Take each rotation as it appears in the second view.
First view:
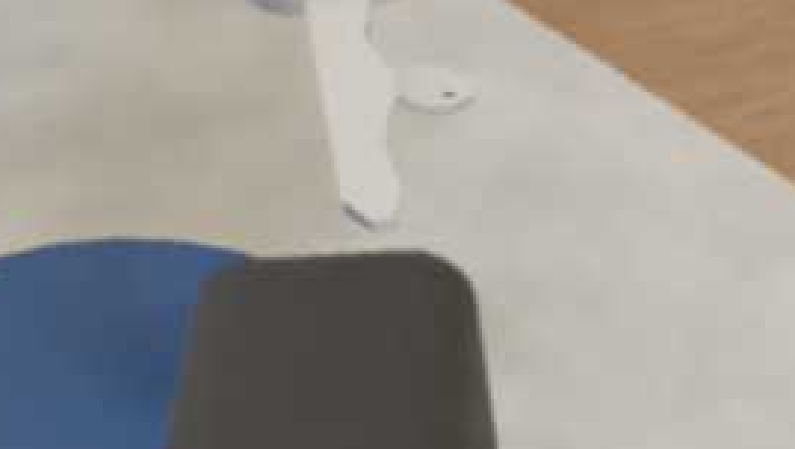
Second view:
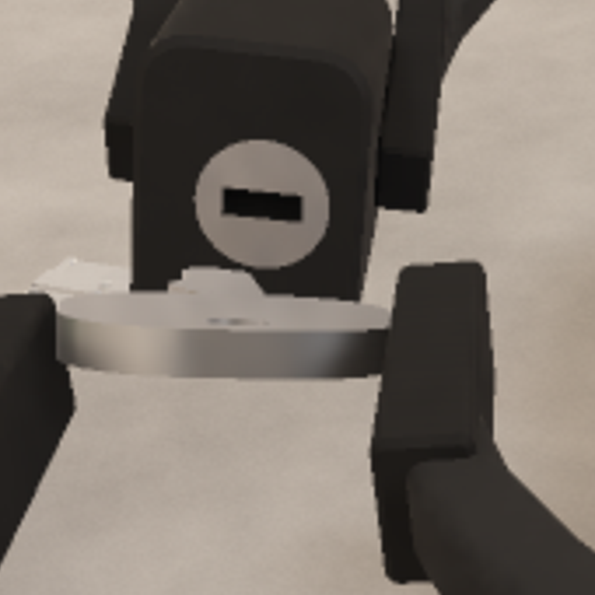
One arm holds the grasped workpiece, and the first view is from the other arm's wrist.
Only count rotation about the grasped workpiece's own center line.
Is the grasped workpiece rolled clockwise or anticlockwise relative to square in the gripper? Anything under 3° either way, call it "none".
Clockwise
